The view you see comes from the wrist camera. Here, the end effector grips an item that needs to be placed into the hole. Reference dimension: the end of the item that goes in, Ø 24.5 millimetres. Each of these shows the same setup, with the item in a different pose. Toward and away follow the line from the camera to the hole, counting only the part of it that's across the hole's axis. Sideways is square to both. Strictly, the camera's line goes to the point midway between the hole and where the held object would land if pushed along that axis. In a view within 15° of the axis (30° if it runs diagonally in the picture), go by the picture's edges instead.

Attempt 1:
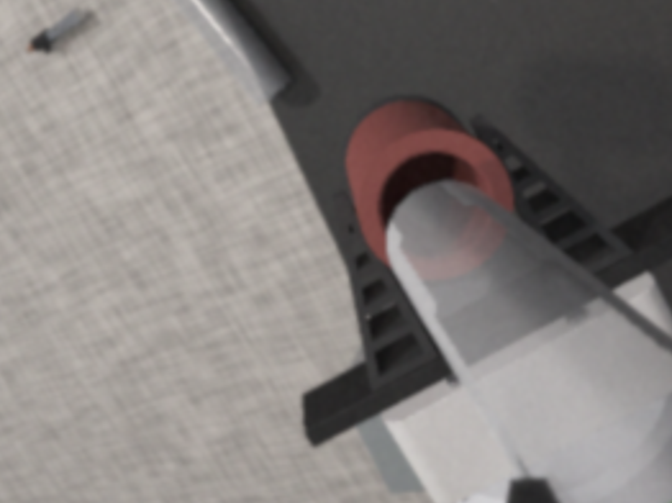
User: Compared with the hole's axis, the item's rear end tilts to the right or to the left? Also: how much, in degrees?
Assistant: 4° right
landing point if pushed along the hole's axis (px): (425, 205)

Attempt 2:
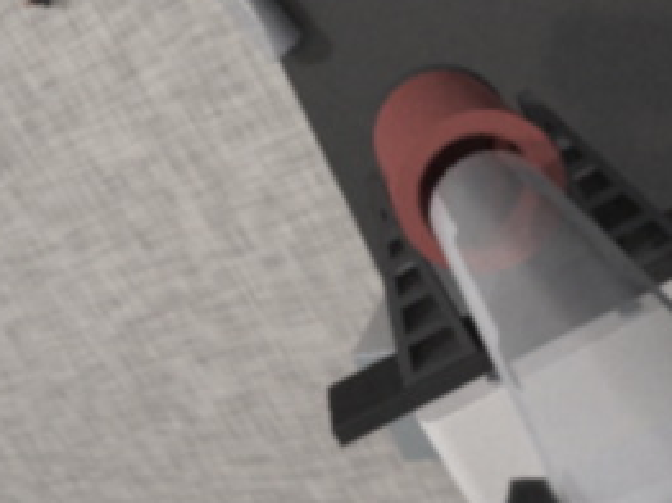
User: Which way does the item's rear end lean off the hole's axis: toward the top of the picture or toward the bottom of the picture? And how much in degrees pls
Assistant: 0°
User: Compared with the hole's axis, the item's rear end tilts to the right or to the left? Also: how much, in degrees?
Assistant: 0°
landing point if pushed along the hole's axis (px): (480, 193)

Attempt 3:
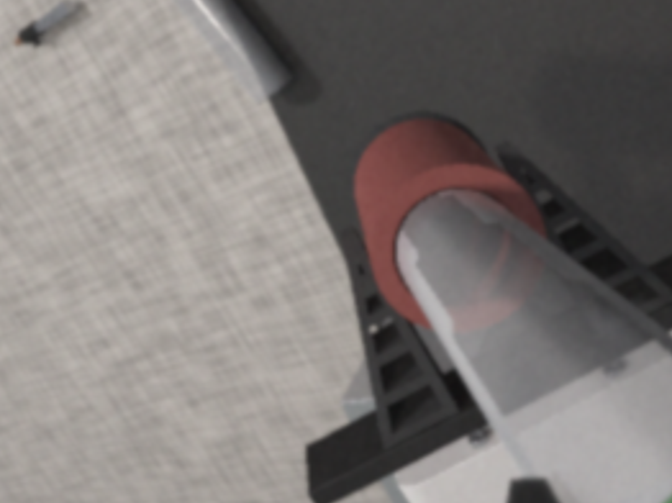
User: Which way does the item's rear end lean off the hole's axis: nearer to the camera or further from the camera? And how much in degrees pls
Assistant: 1° nearer
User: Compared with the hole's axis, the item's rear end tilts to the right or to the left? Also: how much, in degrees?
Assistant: 4° right
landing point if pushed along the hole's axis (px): (453, 242)

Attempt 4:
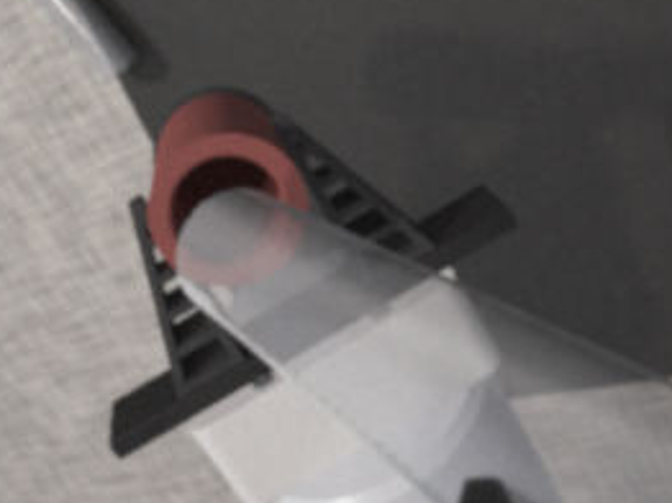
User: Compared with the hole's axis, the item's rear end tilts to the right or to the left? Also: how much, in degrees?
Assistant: 22° right
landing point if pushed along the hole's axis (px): (228, 202)

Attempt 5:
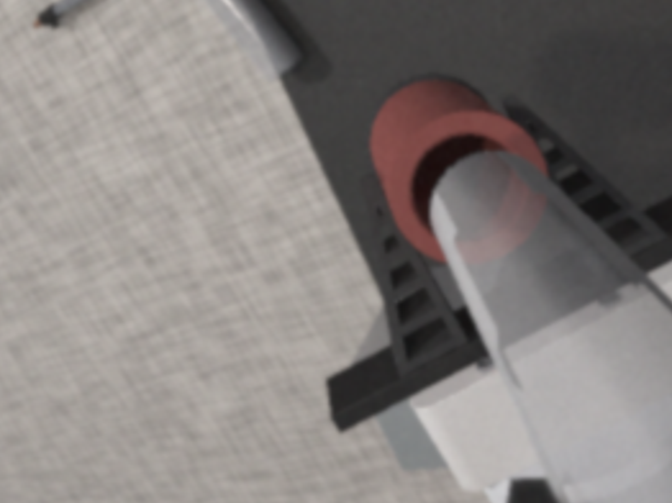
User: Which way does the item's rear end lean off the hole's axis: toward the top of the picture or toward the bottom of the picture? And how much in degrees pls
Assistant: 2° down
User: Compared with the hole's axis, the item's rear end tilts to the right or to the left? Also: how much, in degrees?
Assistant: 0°
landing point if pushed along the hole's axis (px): (468, 179)

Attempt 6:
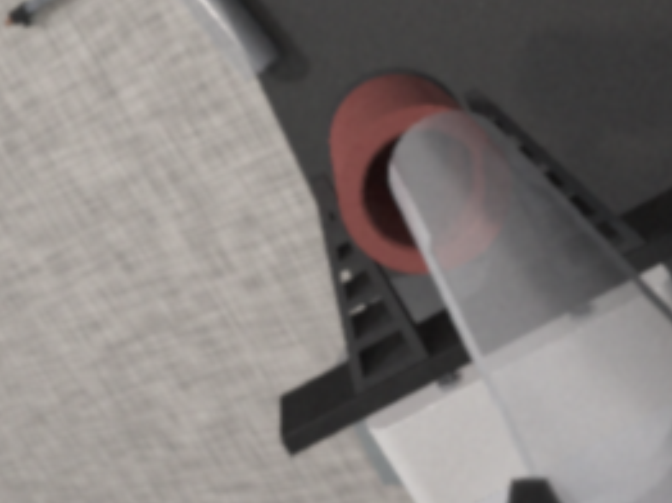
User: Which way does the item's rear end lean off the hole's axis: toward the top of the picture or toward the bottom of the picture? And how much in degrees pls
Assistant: 7° down
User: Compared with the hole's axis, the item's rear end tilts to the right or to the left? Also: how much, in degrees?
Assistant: 4° right
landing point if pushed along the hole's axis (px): (443, 159)

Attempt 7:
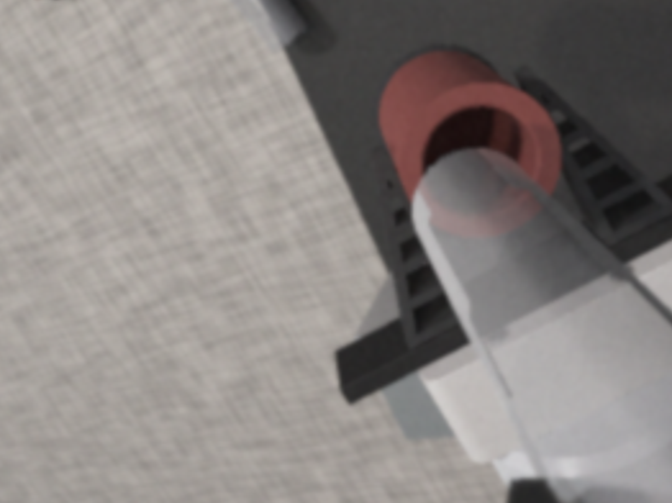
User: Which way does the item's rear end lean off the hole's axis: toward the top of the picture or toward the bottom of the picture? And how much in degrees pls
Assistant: 0°
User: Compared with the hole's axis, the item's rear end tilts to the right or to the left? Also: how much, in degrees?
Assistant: 2° right
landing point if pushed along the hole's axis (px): (452, 174)

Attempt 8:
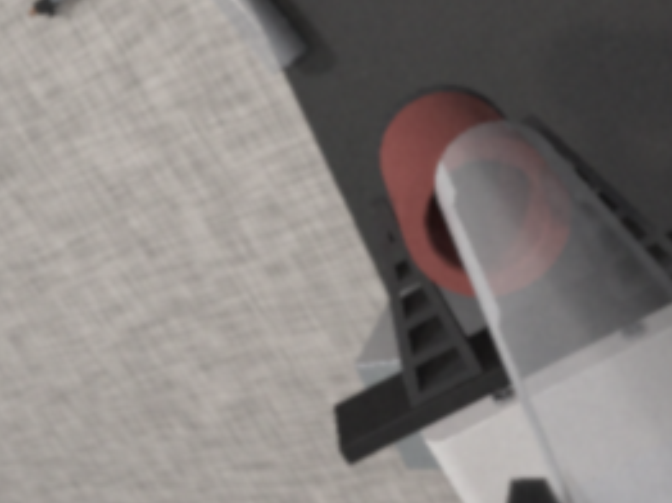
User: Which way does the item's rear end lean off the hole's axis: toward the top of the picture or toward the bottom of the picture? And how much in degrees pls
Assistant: 4° down
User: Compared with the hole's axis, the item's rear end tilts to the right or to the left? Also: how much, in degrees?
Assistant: 0°
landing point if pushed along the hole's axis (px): (484, 163)
